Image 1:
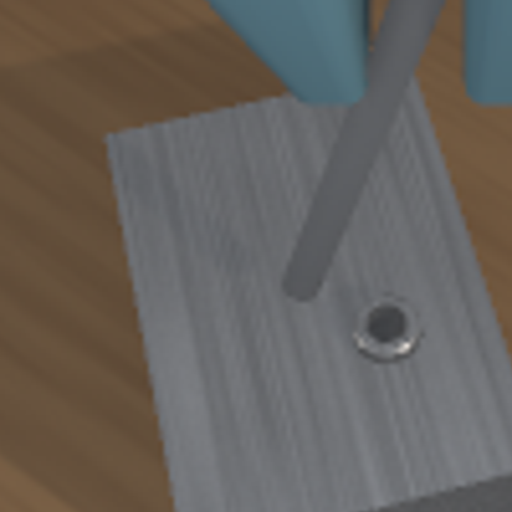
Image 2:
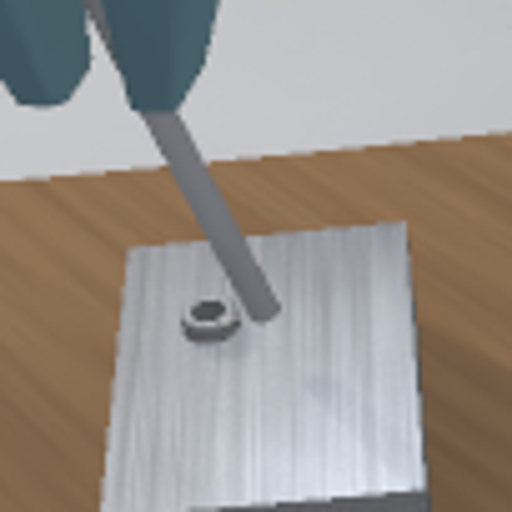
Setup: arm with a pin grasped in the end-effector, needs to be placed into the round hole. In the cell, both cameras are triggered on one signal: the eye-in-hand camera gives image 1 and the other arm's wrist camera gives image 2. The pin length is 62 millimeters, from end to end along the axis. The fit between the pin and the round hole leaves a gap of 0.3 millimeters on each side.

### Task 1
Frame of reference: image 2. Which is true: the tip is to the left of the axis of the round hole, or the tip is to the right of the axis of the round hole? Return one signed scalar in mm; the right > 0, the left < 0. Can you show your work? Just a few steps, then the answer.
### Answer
Tip at [266, 313], round hole at [208, 311]
Gap along the axis ≈ 3.2 mm
Pushed straight in, it lands at [269, 331]
Its miss has a component of 56.2 px to the right
Scale that way ≈ 7.04 px/mm
Offset = 56.2 / 7.04 = 8.0 mm
Answer: 8.0
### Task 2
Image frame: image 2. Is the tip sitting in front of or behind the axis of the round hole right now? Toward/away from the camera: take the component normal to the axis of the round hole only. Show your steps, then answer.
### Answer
Image 2: tip at [266, 313], round hole at [208, 311]
Image 1: tip at [300, 285], round hole at [386, 323]
Let g be the gap along the axis, d the offset away from image 2's camera, and s the offset to the right in image 2
s ≈ 8.0 mm
In image 2 it looks -1.8 mm out along the axis: 0.8 g + 0.59 d - 0.01 s = -1.8
In image 1 it looks 5.7 mm out along the axis: 0.47 g - 0.85 d - 0.25 s = 5.7
Solving: g = 3.2 mm, d = -7.3 mm
Answer: In front
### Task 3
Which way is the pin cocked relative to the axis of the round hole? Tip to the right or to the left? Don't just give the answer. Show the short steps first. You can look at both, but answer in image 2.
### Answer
Tip at [266, 313]
30 mm back along its center line: [174, 141]
If it were straight, that would be at [236, 134]
The difference has a component of 62.6 px to the left
At about 7.49 px/mm, that's 62.6 / 7.49 = 8.4 mm
Its back end leans asin(8.4 / 30) = 16° that way, so its tip points to the right
Answer: Right
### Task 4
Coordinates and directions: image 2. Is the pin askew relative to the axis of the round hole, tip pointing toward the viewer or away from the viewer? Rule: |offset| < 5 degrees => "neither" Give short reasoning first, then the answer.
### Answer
If it were straight, the pin would be seen about 53° from end-on
It's seen about 60° from end-on
Its back end leans 60 - 53 = 7° away from the viewer, so its tip points toward the viewer
Answer: Toward
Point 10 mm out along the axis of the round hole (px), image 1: [381, 282]
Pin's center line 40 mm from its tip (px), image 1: [383, 82]
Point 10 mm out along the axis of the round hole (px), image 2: [198, 254]
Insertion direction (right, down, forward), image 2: [0.08, 0.88, 0.46]
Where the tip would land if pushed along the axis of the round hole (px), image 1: [303, 298]
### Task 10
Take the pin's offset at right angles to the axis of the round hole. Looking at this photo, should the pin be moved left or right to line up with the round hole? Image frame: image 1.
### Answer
It should be moved right.
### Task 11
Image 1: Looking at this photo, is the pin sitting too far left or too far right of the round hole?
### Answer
It's sitting too far left.
